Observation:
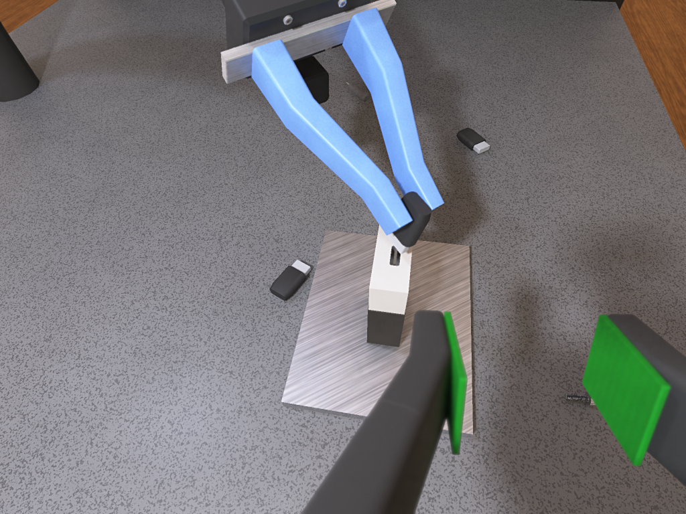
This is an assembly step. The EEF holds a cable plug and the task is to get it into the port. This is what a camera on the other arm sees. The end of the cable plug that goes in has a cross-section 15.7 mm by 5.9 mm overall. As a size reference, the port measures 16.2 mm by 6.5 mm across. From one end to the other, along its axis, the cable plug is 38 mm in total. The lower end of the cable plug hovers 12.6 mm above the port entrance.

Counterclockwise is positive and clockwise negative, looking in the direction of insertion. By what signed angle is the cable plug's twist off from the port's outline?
+42.9°

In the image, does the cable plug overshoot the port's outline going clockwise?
No.

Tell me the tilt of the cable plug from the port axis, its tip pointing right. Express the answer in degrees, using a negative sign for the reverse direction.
-14.0

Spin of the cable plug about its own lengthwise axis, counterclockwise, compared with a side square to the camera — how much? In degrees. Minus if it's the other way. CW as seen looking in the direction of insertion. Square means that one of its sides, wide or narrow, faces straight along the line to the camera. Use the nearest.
-31.0

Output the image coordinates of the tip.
[396, 243]

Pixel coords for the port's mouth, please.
[395, 255]

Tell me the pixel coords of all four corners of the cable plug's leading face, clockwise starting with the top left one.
[386, 236], [393, 233], [407, 251], [400, 254]

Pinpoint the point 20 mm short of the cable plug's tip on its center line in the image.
[407, 223]

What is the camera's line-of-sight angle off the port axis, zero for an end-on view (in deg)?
37.2

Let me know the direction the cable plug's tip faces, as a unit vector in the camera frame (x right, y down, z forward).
[-0.21, 0.56, 0.80]

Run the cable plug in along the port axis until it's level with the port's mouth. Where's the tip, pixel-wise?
[395, 255]
